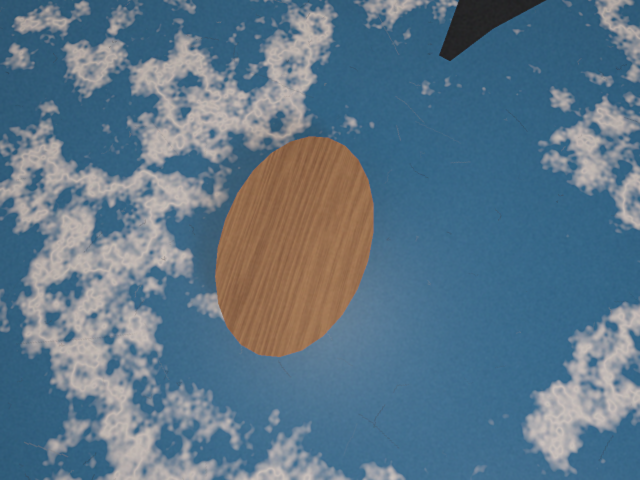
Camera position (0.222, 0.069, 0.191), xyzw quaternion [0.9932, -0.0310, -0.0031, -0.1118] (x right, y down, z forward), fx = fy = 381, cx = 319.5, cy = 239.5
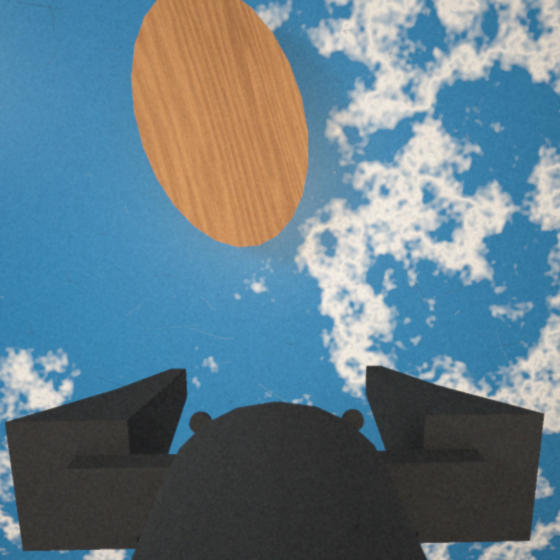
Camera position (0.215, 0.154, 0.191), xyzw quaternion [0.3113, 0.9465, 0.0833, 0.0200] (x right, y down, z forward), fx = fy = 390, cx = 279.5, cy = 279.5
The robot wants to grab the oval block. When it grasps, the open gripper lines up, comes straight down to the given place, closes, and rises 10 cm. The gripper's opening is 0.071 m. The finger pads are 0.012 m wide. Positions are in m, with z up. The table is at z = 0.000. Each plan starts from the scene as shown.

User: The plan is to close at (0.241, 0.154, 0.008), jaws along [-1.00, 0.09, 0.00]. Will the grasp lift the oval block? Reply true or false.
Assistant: false

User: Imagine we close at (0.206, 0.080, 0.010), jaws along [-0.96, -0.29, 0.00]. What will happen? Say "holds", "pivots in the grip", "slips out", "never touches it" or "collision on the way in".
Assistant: collision on the way in
